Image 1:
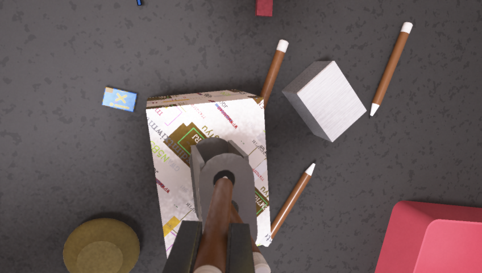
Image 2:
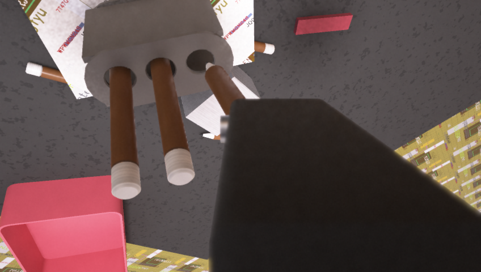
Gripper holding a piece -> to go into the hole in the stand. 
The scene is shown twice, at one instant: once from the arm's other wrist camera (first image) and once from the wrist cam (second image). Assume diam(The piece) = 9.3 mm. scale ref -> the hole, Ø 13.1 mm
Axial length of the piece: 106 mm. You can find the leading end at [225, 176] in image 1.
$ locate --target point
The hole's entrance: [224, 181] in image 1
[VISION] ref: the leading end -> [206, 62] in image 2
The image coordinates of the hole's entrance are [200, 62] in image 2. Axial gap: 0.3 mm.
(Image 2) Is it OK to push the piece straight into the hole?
No. Swing the piece's rear end 5 degrees to the left and 15 degrees further from the camera, pivoting on its leading end. Shift the piece 2.8 mm to the left. Then slide it straight in.
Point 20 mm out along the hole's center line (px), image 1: [232, 194]
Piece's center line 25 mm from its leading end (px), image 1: [223, 191]
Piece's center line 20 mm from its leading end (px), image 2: [217, 78]
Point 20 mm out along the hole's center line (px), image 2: [209, 89]
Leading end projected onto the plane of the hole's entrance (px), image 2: [206, 62]
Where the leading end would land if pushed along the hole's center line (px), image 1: [225, 176]
